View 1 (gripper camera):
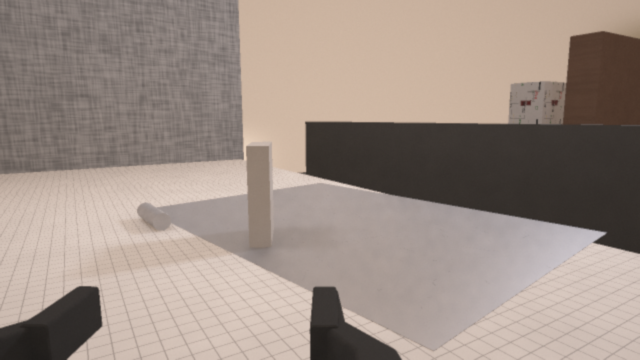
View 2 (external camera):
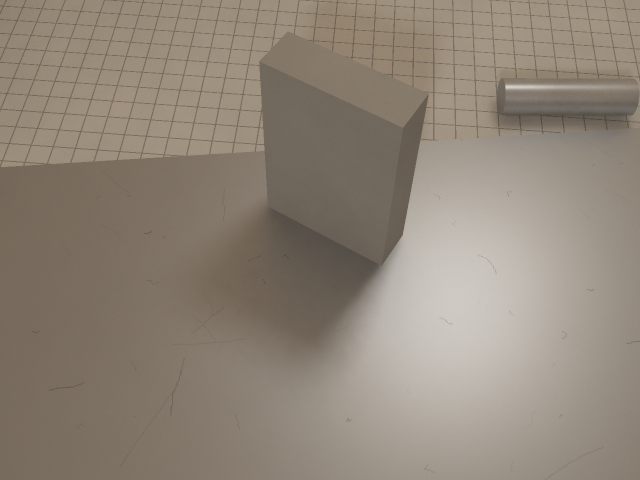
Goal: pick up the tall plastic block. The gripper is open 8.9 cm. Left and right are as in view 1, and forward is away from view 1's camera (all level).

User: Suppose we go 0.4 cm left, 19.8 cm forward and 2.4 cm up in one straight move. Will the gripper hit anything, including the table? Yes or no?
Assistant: No
